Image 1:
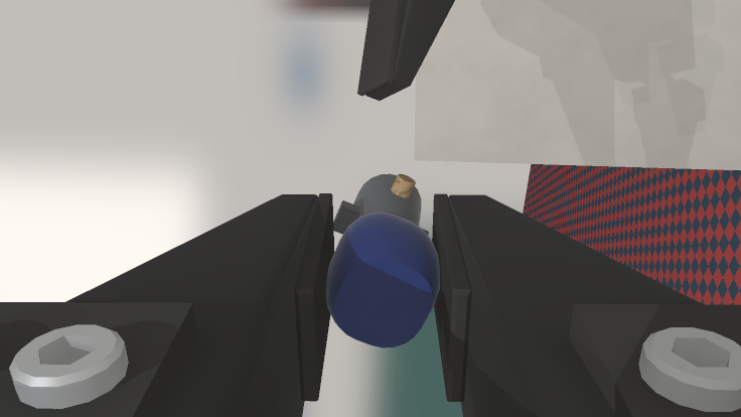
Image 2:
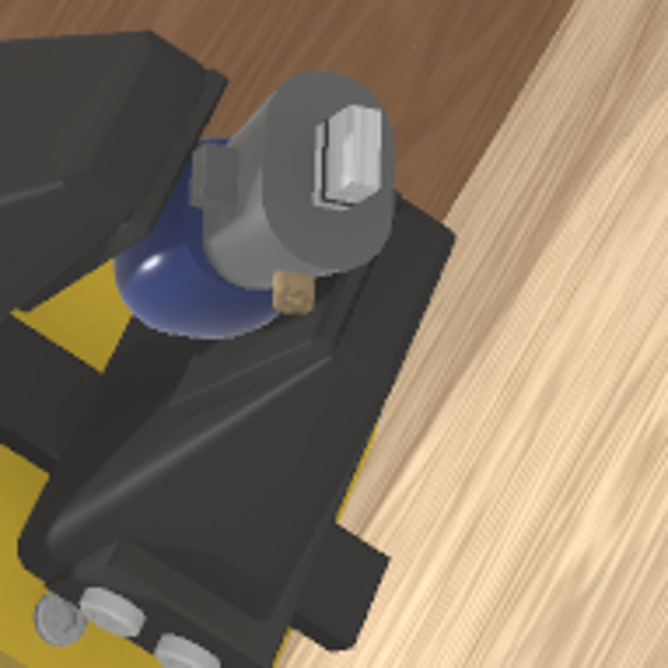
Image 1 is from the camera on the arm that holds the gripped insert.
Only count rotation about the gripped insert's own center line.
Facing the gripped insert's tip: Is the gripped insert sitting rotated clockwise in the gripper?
No

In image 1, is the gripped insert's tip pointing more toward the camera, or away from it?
Away

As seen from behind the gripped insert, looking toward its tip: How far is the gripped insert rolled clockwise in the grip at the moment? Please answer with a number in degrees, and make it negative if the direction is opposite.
23

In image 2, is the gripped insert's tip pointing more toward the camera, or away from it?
Toward

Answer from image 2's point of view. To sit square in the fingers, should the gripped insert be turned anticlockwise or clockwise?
Clockwise

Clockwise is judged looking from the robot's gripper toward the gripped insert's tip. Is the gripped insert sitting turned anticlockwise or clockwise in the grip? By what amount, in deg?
Clockwise, 23°
